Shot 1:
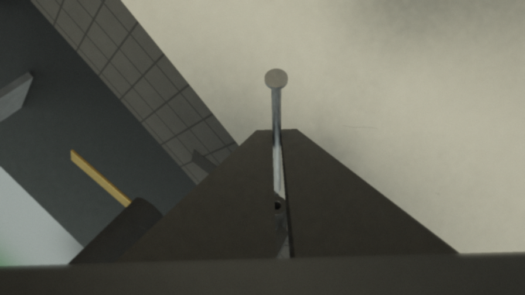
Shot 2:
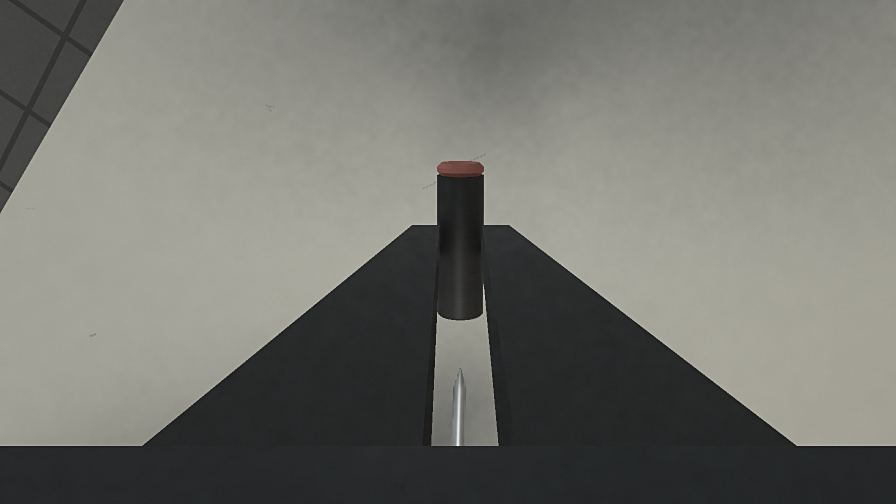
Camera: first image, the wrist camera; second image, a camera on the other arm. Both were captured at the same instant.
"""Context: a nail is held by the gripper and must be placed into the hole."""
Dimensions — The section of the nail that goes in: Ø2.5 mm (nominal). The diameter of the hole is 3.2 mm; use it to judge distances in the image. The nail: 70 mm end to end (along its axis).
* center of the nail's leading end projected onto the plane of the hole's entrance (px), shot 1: (277, 204)
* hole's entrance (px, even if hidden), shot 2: (460, 314)
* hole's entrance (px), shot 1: (276, 205)
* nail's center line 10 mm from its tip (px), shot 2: (458, 419)
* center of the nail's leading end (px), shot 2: (460, 368)
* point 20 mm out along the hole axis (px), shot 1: (276, 182)
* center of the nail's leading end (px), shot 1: (277, 192)
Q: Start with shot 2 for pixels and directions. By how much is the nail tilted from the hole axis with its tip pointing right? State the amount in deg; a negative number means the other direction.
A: 1
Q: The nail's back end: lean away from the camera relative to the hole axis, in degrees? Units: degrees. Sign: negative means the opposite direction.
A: -2
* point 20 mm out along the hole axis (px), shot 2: (460, 418)
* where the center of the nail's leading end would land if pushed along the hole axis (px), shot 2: (460, 313)
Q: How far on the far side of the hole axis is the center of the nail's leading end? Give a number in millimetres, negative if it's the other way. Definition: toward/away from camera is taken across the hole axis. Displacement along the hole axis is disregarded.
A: 1
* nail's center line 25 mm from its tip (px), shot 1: (277, 162)
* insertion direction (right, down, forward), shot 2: [0.00, -0.98, -0.21]
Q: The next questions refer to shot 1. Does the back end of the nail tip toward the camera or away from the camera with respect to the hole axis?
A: toward
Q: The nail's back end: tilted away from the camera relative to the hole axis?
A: no
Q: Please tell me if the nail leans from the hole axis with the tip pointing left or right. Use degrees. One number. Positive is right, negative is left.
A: 0
